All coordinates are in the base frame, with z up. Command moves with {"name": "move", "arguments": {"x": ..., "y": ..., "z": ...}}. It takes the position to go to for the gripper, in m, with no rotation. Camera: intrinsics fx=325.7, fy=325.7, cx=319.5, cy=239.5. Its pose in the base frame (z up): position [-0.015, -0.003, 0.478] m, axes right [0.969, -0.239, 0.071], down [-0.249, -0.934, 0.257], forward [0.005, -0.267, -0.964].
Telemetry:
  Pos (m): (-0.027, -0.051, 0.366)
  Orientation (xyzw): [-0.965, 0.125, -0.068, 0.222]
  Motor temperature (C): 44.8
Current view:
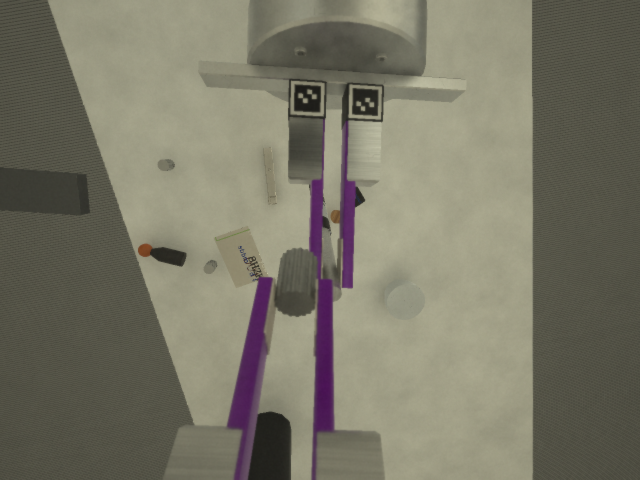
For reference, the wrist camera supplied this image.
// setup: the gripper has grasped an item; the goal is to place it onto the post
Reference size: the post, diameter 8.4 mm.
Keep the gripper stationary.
{"name": "move", "arguments": {"x": -0.027, "y": -0.051, "z": 0.366}}

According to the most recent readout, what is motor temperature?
44.8 C
